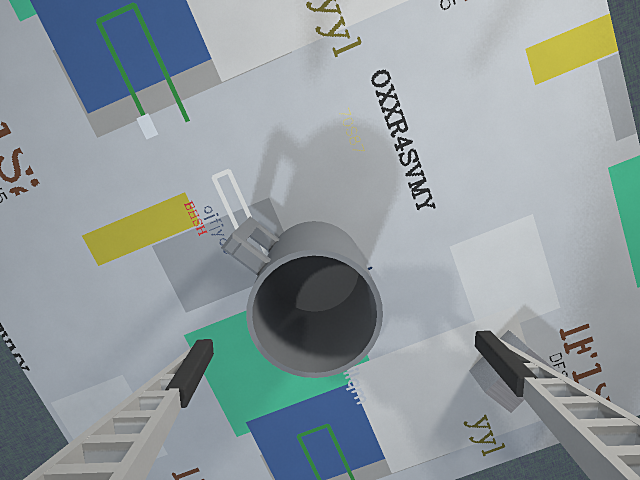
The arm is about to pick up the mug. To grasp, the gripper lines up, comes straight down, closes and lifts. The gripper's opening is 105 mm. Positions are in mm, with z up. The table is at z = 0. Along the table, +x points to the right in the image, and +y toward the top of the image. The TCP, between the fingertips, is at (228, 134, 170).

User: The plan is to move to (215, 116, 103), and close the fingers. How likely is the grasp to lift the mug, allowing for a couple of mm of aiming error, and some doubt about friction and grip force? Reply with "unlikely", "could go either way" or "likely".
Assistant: unlikely

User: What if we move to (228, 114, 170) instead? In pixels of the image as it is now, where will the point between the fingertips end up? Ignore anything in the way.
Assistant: (343, 386)

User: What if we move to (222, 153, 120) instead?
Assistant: (325, 263)
